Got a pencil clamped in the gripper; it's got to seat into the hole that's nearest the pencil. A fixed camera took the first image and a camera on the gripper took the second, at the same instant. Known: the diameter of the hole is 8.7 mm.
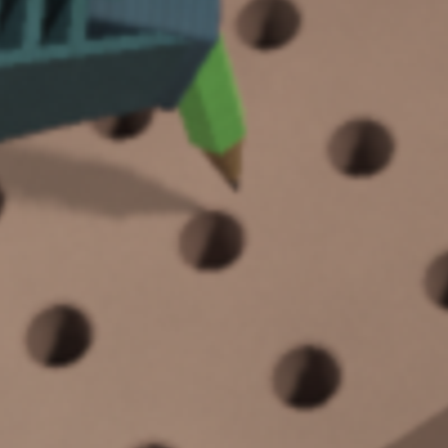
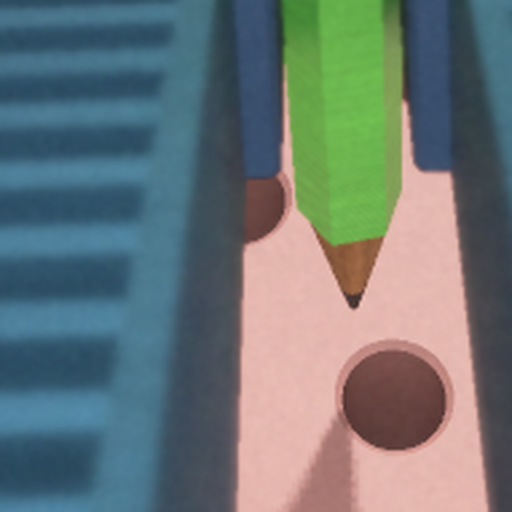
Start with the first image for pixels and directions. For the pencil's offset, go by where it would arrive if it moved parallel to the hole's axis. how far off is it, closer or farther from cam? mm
farther, 1.9 mm
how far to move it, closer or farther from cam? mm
closer, 1.9 mm
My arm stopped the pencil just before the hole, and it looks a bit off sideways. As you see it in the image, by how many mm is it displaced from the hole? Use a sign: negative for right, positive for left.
-4.7 mm
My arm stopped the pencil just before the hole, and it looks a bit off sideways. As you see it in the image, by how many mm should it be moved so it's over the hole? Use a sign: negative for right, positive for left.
+4.7 mm
